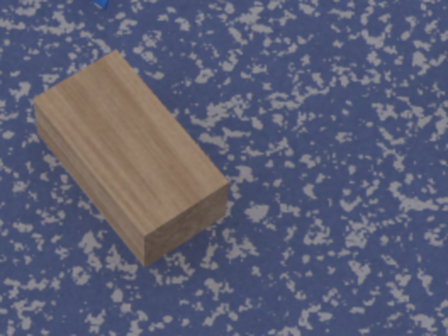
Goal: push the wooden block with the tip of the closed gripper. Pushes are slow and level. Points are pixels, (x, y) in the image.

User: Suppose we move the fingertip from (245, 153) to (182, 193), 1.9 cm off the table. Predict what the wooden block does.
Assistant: It slides, and turns clockwise by about 25° (seen from above).
